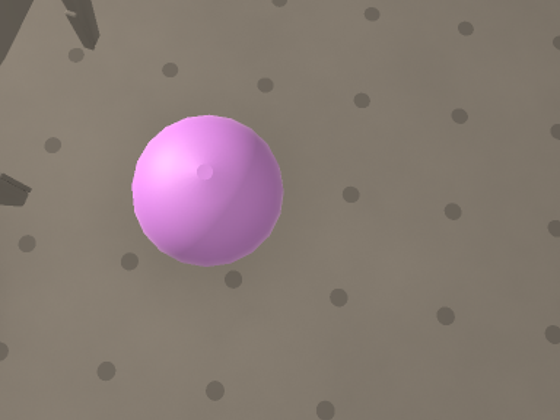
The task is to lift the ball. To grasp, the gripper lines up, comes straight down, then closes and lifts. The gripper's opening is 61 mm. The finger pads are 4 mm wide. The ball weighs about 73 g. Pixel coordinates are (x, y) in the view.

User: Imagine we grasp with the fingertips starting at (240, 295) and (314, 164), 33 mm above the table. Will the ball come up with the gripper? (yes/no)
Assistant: no
